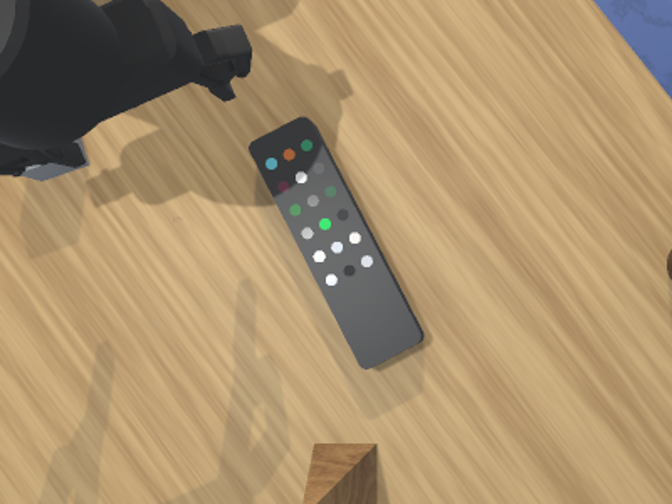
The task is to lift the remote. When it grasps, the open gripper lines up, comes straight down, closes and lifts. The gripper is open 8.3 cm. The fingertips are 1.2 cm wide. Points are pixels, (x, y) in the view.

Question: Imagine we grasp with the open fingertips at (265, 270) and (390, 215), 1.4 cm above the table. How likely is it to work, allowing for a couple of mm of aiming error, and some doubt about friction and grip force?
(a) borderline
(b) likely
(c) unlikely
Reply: a
